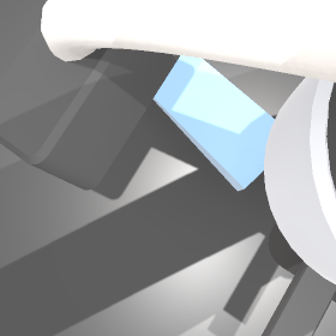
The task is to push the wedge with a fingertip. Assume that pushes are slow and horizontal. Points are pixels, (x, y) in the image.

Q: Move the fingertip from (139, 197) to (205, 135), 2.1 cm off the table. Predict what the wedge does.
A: It slides along with almost no turn.
